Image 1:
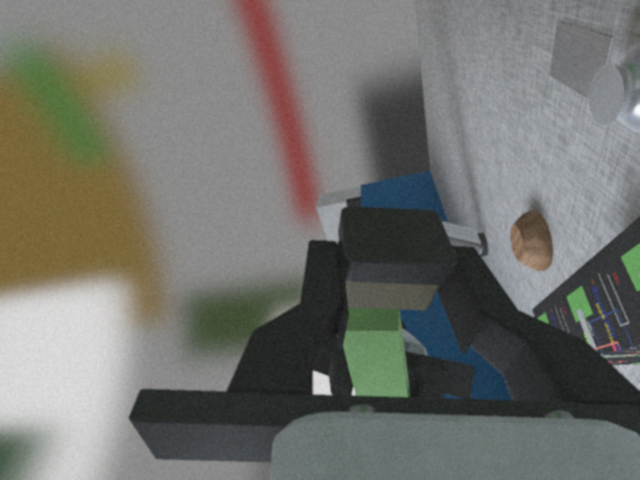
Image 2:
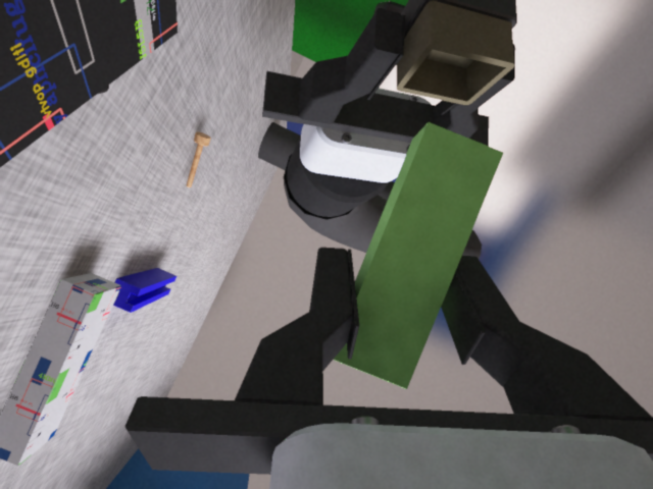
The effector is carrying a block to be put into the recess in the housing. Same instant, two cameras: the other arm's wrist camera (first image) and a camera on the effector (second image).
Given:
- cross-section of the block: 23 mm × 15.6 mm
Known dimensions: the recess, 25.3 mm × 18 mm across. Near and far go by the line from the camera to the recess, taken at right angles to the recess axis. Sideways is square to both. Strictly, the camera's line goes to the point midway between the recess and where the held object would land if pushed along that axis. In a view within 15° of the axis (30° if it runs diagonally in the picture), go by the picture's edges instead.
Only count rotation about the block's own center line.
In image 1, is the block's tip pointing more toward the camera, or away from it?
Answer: toward
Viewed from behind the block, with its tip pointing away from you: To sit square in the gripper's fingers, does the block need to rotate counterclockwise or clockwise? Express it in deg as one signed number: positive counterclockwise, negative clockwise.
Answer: -2
